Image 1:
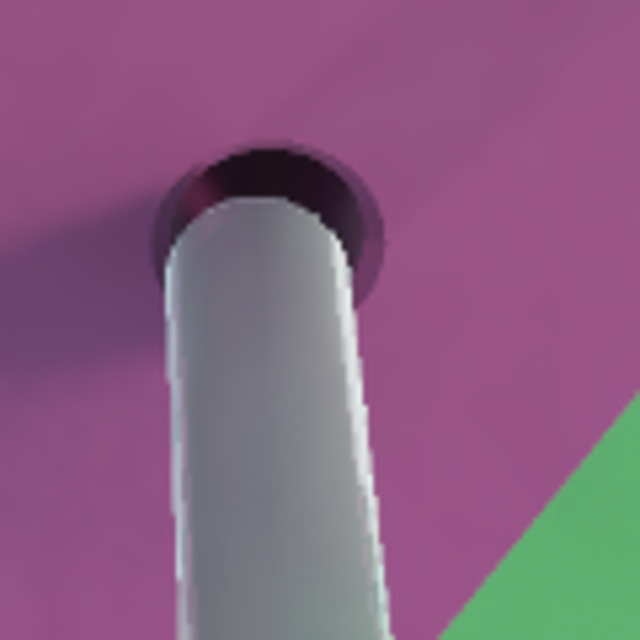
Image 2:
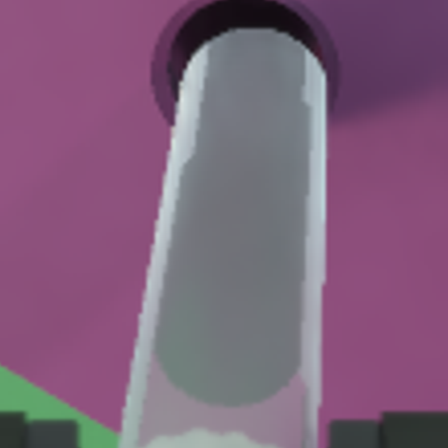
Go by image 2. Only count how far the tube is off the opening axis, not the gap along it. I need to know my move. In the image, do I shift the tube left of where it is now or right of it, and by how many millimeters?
Left of it, 0.6 mm

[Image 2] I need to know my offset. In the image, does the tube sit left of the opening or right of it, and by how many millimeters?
Right of it, 0.6 mm
